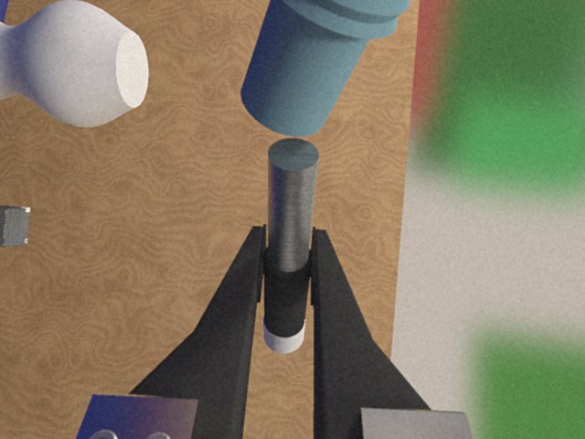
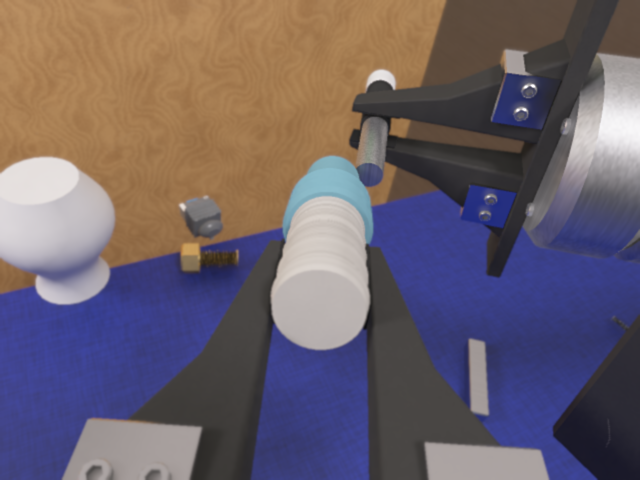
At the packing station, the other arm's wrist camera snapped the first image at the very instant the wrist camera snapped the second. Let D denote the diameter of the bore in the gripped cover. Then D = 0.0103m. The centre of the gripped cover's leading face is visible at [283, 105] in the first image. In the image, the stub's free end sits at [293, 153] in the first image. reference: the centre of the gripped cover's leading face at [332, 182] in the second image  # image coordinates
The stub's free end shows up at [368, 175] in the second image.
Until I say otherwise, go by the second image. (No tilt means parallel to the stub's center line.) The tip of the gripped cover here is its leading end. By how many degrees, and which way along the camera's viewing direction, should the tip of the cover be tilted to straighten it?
18° toward the camera
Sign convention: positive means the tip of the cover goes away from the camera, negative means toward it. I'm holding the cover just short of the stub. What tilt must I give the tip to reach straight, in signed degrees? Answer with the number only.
-18
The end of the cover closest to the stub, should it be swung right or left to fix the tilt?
It should be swung right.
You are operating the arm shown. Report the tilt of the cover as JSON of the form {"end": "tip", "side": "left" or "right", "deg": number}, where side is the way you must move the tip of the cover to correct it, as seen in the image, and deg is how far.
{"end": "tip", "side": "right", "deg": 3}
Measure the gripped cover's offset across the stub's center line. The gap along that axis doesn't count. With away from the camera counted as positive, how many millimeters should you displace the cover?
-3.3 mm
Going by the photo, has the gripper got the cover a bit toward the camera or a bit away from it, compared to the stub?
A bit away from the camera, 3.3 mm.
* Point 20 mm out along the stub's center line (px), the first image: [299, 50]
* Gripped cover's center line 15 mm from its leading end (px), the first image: [311, 39]
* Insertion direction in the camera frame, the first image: [-0.04, 0.68, 0.74]
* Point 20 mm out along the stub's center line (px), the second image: [363, 213]
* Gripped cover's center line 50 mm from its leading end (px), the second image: [325, 247]
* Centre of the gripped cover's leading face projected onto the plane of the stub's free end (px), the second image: [333, 177]
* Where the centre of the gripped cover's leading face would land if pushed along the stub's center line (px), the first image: [283, 117]
